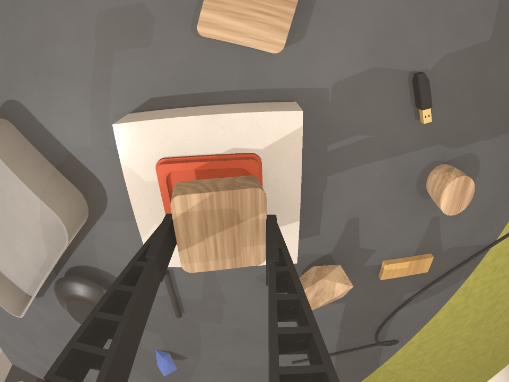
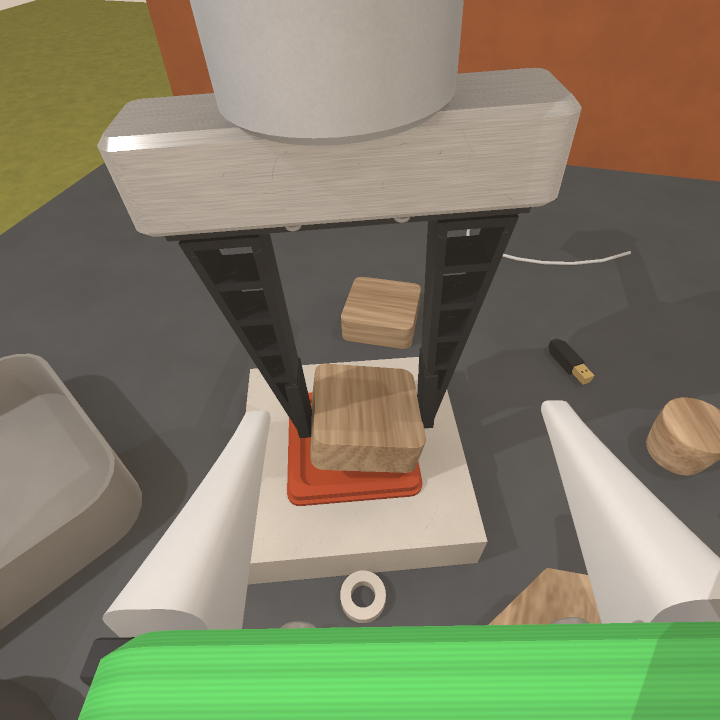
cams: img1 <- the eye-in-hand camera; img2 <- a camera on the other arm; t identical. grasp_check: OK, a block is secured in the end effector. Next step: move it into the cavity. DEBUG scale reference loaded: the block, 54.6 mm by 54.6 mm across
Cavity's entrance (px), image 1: (211, 207)
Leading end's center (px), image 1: (218, 217)
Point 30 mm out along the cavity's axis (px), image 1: (205, 233)
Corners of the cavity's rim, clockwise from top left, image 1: (164, 171), (250, 167), (254, 238), (178, 240)
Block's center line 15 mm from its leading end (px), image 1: (220, 228)
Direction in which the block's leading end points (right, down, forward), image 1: [-0.19, -0.38, 0.91]
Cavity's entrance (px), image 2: (351, 436)
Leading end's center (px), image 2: (361, 428)
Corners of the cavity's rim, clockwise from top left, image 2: (300, 400), (394, 392), (408, 477), (300, 487)
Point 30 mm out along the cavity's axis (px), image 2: (349, 403)
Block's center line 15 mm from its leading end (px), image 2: (366, 410)
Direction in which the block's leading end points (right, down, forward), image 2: [-0.15, 0.74, 0.66]
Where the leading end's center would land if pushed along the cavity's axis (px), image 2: (362, 438)
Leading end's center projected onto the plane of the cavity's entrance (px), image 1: (220, 209)
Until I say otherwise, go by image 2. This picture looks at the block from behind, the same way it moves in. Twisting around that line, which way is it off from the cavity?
Clockwise.
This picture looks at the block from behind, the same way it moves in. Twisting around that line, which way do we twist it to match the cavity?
Counterclockwise.
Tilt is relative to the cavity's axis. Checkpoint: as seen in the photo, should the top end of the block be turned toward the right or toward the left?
left
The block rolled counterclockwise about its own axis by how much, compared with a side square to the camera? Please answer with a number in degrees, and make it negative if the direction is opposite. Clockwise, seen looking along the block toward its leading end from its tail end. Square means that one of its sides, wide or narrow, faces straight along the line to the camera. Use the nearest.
13.9
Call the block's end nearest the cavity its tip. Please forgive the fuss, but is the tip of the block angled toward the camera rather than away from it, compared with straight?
Yes
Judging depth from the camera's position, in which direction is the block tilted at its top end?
Away from the camera's position
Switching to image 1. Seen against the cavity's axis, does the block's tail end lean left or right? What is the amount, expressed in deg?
8.4 degrees right
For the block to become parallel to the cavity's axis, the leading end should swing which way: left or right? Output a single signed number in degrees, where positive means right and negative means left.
8.4
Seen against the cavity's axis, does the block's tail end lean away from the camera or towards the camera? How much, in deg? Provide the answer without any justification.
7.2 degrees towards
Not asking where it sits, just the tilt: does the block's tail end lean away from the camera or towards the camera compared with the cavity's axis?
Towards
